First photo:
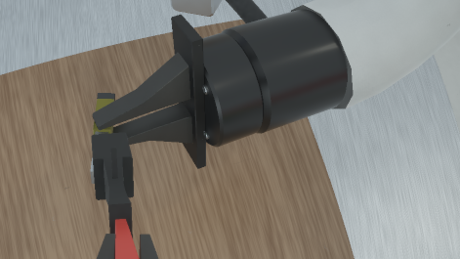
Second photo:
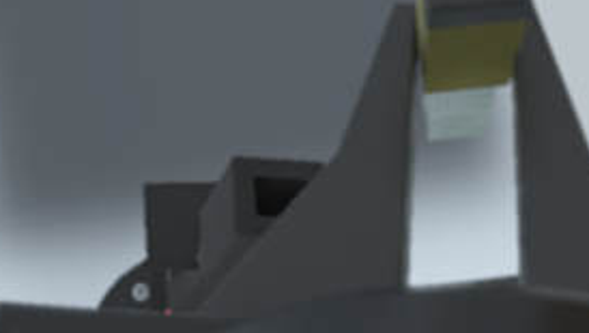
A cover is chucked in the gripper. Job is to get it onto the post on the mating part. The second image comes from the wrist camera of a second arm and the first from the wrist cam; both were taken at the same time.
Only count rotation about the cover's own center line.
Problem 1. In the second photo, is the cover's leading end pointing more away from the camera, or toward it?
Toward
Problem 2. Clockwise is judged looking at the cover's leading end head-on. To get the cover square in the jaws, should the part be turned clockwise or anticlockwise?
Anticlockwise
